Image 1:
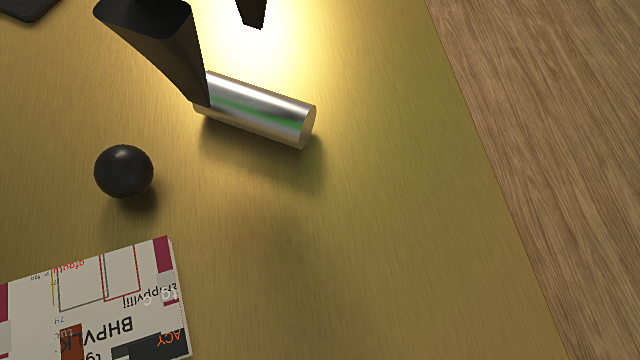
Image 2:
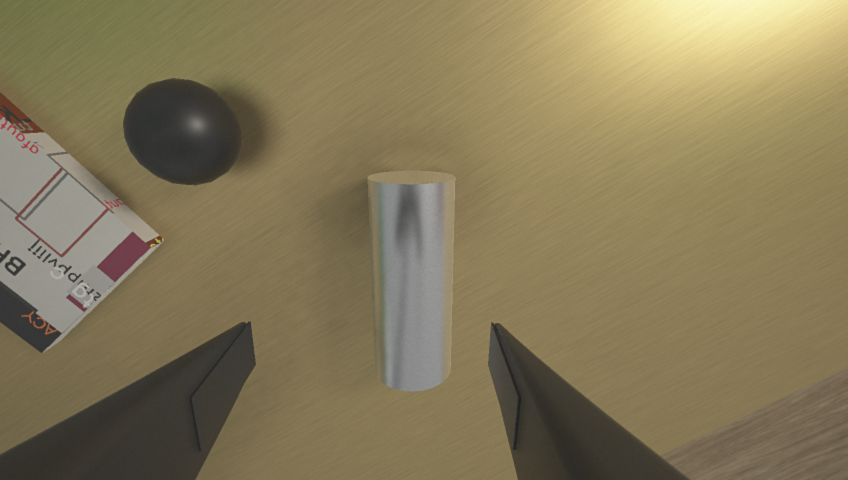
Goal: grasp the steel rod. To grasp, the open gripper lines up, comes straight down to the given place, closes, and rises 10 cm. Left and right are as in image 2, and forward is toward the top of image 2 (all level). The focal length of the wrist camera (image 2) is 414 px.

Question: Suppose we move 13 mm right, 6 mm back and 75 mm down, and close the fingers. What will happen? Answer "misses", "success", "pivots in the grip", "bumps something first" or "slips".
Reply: success

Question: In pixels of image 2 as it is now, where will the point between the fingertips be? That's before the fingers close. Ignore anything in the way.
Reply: (413, 273)

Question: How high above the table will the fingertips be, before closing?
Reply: 15 mm

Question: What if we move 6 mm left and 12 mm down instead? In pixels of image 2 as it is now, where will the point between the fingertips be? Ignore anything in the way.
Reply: (360, 325)

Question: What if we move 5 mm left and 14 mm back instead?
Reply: (357, 379)

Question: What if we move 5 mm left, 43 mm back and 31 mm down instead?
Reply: (370, 391)

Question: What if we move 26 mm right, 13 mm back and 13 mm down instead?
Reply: (445, 353)

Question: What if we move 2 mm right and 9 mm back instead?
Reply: (379, 366)

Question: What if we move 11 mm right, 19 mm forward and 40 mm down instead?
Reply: (406, 249)

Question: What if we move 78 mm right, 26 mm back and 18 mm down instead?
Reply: (576, 374)
